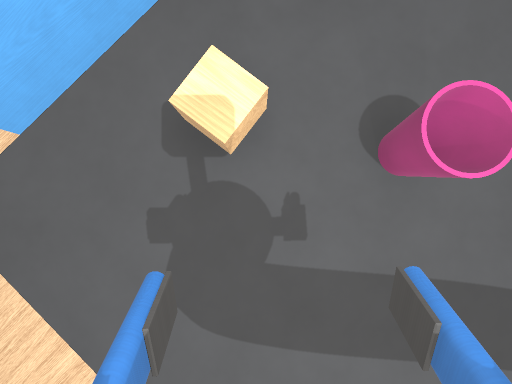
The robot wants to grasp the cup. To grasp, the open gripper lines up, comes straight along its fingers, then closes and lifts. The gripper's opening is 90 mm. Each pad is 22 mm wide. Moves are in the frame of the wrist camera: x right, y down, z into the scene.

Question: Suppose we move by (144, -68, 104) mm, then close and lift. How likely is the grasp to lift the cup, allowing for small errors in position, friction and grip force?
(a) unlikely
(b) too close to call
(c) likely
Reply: c
